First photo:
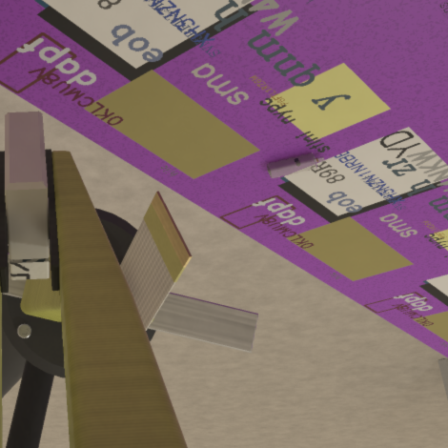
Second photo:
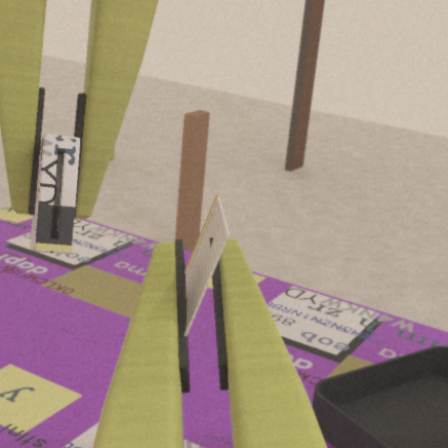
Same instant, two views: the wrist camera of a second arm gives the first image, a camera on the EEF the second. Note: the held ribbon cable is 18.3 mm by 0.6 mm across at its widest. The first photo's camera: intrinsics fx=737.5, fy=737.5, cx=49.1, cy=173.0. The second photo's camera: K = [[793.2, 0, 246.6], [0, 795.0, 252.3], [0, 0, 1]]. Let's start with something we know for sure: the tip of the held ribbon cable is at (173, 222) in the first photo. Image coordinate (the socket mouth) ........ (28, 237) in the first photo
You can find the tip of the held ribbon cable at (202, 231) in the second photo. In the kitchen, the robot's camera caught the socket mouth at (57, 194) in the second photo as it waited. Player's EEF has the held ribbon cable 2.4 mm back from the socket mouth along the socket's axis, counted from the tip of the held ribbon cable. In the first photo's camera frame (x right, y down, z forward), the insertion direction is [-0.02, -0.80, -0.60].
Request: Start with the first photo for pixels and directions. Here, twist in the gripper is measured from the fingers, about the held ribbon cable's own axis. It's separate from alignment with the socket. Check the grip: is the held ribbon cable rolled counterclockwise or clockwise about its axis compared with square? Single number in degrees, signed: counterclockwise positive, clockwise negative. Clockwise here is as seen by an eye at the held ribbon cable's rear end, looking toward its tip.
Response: -26

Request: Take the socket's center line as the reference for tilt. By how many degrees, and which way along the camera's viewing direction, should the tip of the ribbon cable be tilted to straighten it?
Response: 10° away from the camera

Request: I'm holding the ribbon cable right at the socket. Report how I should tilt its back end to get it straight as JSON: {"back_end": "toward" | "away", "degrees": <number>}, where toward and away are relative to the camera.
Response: {"back_end": "toward", "degrees": 10}

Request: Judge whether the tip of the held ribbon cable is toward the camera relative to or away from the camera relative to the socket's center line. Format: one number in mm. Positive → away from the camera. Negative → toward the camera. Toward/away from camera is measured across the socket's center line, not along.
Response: +9.5

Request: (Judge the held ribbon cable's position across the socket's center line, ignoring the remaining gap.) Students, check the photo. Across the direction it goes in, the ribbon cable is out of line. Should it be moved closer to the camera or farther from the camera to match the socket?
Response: Closer

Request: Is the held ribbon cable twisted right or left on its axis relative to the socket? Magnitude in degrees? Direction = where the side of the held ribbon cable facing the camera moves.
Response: Right, 16°

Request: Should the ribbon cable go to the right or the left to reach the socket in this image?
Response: The left

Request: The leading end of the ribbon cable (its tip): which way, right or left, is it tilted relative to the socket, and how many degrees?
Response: Right, 14°
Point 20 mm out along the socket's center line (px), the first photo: (31, 302)
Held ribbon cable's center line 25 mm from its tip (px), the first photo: (139, 284)
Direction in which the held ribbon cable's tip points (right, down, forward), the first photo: [0.21, -0.65, -0.73]
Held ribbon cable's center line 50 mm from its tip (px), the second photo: (206, 284)
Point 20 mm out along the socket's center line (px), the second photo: (65, 189)
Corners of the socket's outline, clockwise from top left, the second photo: (57, 149), (64, 150), (57, 238), (51, 238)
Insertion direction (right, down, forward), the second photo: [-0.31, -0.02, 0.95]
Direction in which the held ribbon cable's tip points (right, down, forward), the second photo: [-0.07, -0.20, 0.98]
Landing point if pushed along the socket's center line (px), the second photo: (199, 231)
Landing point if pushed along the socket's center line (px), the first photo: (174, 214)
